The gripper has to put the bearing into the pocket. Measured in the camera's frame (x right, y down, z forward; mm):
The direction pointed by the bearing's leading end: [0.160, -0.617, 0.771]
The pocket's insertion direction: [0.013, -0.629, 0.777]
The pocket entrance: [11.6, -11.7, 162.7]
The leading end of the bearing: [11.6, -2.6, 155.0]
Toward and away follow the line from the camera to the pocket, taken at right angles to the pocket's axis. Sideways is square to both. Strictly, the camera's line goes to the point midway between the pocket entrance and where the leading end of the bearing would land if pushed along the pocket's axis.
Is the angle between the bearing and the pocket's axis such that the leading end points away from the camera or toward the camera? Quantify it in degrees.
away, 1 degree
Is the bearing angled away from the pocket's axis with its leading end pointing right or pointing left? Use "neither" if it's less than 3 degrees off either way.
right
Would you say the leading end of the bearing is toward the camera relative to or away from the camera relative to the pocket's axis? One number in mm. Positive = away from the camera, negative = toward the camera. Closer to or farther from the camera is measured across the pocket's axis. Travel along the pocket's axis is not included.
2.2
